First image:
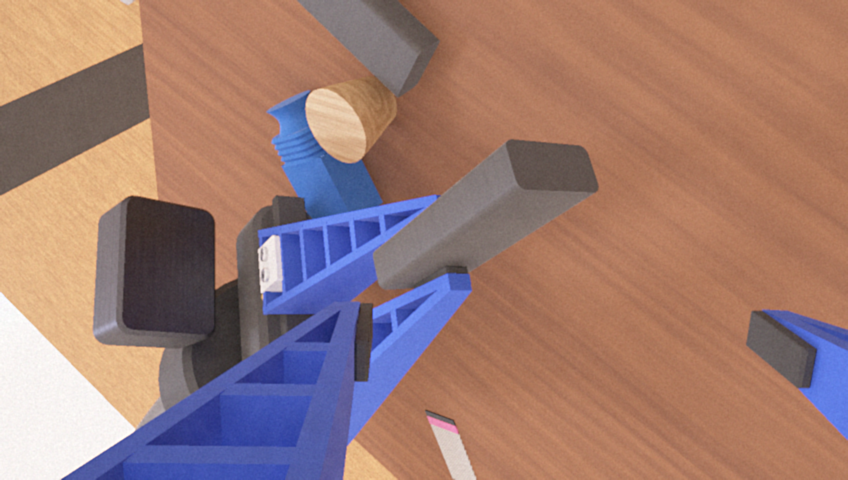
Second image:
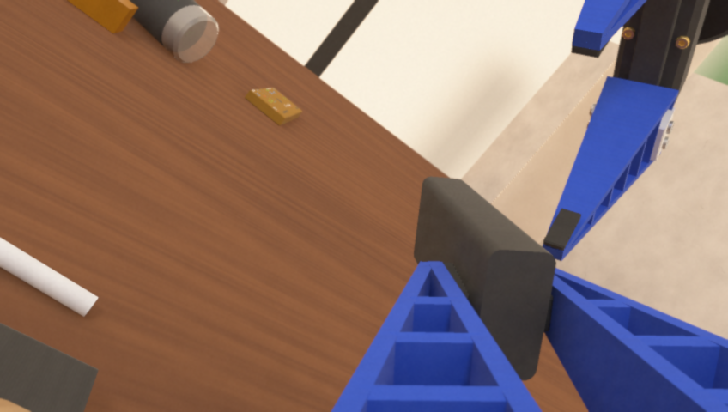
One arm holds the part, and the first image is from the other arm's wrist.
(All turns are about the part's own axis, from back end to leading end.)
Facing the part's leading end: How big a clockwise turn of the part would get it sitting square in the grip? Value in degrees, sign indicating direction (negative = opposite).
+3.9
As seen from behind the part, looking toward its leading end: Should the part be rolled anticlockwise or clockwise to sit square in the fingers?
Anticlockwise
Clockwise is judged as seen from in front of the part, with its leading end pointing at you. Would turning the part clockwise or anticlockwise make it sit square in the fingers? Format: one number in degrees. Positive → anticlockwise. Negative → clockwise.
-3.9
